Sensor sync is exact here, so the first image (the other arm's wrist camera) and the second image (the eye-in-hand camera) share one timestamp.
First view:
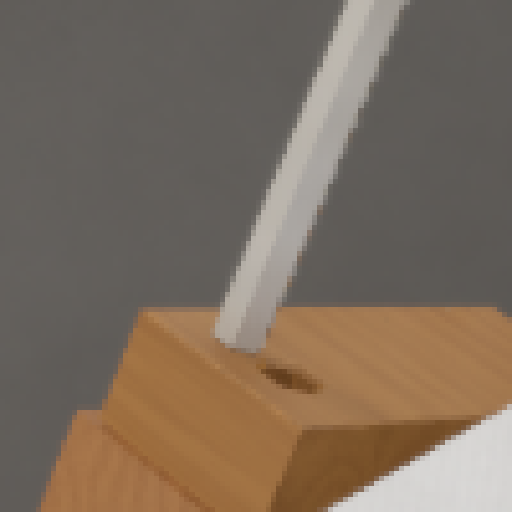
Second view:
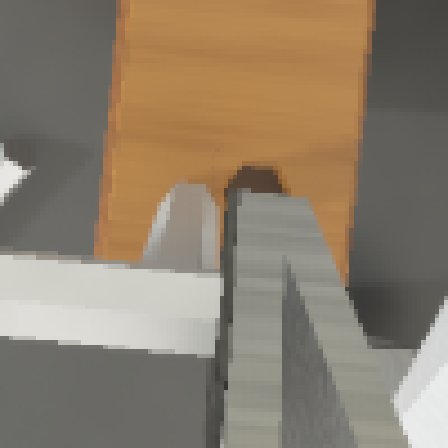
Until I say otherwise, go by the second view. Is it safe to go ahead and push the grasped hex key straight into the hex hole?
Not yet. Shift the grasped hex key 7.1 mm right and 1.2 mm up in the image. Then guide it straight in.
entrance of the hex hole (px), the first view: [290, 376]
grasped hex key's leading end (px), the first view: [236, 343]
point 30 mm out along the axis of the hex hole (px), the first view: [395, 125]
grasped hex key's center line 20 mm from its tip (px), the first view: [304, 178]
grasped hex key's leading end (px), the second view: [188, 207]
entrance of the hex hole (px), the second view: [255, 196]
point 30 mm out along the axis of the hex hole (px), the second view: [264, 233]
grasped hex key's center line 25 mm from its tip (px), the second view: [184, 236]
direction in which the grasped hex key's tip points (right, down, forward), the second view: [-0.02, 0.00, 1.00]
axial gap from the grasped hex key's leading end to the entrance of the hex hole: 0.2 mm
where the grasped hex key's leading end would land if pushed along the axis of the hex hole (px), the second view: [188, 207]
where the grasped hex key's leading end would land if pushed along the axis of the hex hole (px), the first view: [235, 345]
